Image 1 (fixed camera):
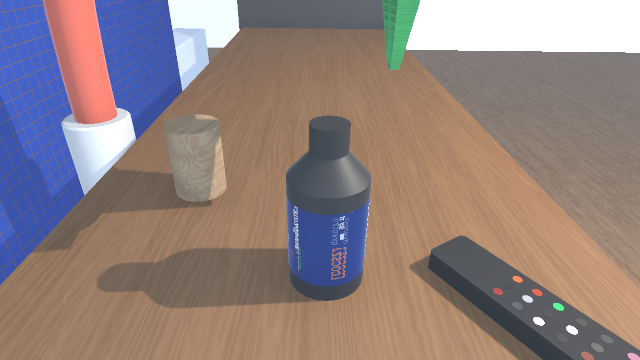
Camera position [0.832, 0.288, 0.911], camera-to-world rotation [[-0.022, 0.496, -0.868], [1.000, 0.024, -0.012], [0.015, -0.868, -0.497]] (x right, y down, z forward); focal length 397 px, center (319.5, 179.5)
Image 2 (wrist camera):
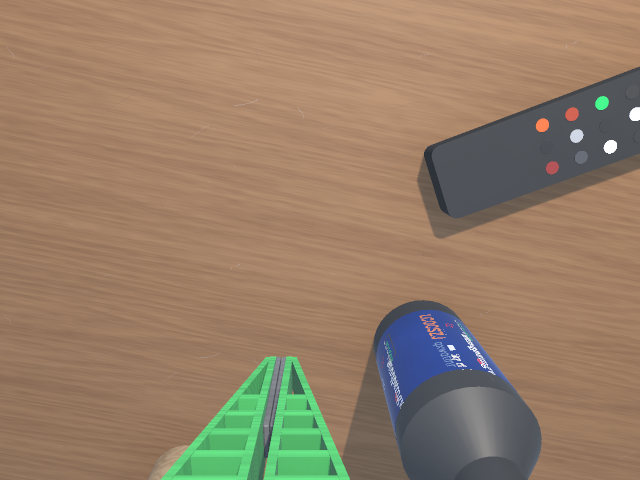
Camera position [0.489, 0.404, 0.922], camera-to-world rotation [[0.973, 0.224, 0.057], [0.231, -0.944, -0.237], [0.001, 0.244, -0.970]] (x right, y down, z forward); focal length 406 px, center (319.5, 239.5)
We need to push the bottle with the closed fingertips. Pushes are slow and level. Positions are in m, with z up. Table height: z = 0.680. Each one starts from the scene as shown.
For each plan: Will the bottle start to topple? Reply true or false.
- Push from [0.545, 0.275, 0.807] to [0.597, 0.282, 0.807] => true
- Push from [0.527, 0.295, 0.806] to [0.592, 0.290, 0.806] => true
